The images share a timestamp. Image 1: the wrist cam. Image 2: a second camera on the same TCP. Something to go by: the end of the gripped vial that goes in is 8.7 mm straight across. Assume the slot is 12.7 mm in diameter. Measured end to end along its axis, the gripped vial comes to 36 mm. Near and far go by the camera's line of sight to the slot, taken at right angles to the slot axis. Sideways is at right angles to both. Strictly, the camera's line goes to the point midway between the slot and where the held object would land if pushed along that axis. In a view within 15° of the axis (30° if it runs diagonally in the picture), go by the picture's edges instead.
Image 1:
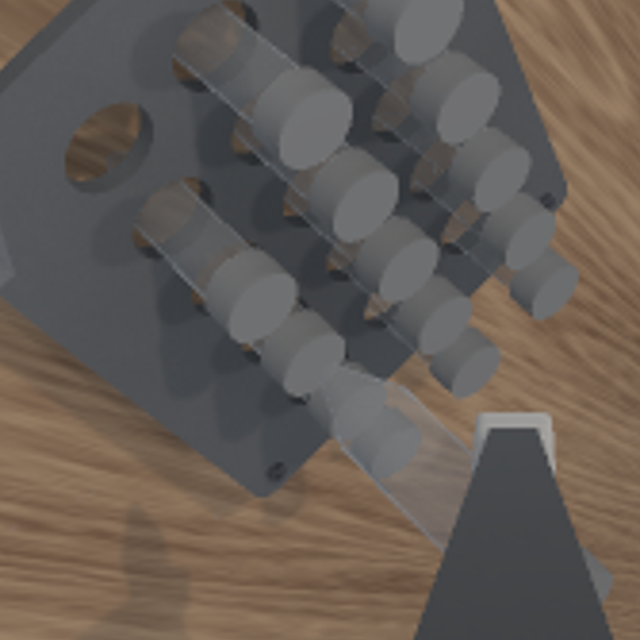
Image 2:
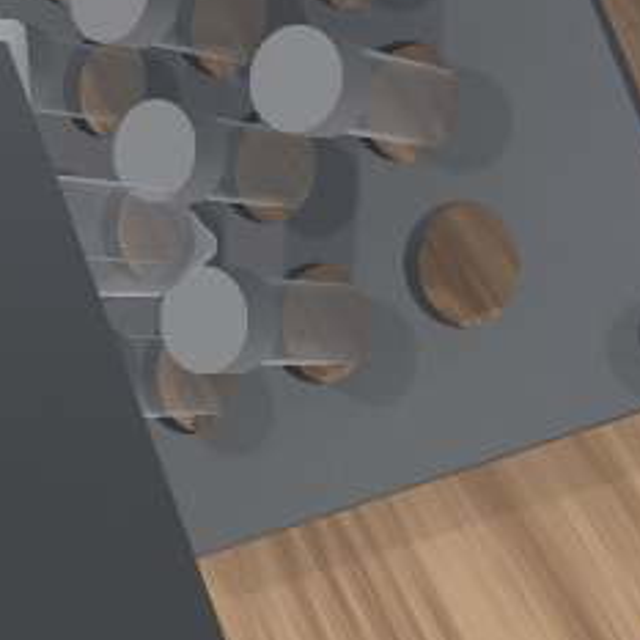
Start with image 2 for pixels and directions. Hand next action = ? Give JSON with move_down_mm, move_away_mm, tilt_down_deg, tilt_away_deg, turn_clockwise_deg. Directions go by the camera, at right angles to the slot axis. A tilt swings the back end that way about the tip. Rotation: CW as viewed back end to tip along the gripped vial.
{"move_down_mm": -0.2, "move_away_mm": 0.6, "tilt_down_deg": 0, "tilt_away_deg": 1, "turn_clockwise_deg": 0}
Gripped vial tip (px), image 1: (327, 372)
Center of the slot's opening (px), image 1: (109, 148)
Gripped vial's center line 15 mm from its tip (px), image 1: (421, 466)
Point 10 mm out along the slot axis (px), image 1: (152, 192)
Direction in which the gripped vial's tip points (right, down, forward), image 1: [-0.67, -0.61, 0.42]
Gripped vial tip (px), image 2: (206, 245)
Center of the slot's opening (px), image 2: (460, 263)
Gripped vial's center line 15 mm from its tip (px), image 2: (93, 237)
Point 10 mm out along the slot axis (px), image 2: (410, 259)
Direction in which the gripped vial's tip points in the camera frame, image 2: [0.67, 0.14, 0.73]
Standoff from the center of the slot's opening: 44.6 mm
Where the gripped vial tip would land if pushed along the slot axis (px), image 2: (466, 266)
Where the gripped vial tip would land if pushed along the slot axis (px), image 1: (104, 149)
